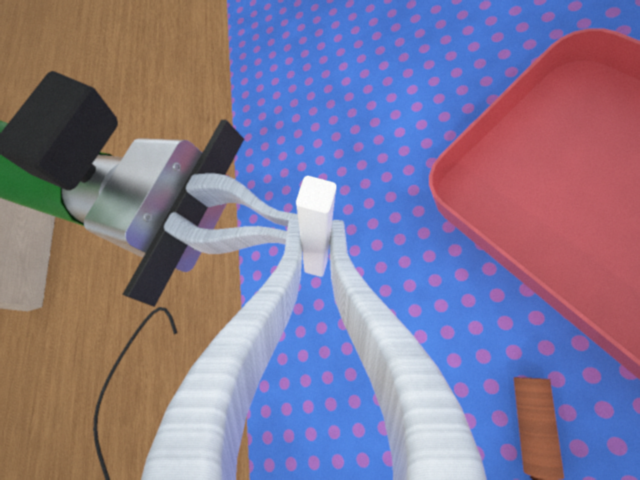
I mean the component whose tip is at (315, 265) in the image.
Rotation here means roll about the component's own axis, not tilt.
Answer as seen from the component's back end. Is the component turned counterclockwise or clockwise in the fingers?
Clockwise

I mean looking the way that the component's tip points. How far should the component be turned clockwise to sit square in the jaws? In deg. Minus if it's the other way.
-16
